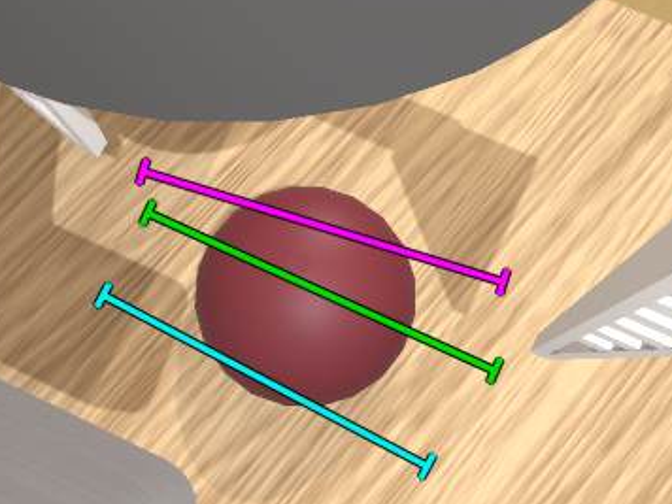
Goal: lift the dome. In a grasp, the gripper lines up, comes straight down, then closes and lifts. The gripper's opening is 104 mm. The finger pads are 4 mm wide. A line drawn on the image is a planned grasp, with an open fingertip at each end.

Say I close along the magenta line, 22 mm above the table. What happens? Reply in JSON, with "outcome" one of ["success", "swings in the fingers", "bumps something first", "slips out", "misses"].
{"outcome": "slips out"}
